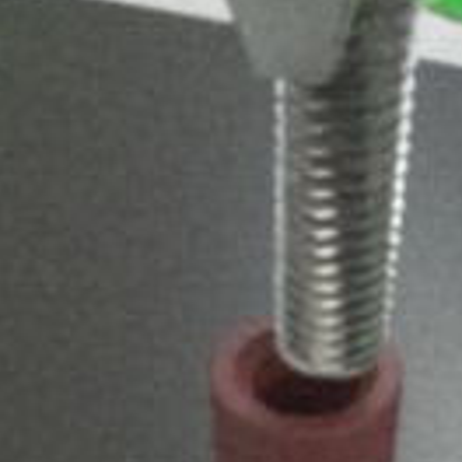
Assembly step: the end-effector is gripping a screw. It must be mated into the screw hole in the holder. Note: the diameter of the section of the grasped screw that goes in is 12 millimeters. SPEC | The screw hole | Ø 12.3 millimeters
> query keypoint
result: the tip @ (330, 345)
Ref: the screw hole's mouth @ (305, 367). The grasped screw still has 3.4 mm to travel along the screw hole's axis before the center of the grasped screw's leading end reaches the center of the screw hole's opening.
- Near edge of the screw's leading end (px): (330, 379)
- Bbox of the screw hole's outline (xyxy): [250, 333, 361, 404]
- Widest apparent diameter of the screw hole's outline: 110 px
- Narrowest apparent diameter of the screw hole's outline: 71 px
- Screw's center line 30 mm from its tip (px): (346, 57)
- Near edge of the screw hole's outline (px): (304, 404)
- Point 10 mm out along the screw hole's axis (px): (306, 291)
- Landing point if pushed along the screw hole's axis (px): (329, 370)

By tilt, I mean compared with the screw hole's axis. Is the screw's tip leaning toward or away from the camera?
It's leaning toward the camera.

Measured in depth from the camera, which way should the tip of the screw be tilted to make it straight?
Away from the camera

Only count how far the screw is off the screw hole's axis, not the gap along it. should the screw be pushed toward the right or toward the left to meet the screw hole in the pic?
toward the left
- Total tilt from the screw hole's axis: 2°
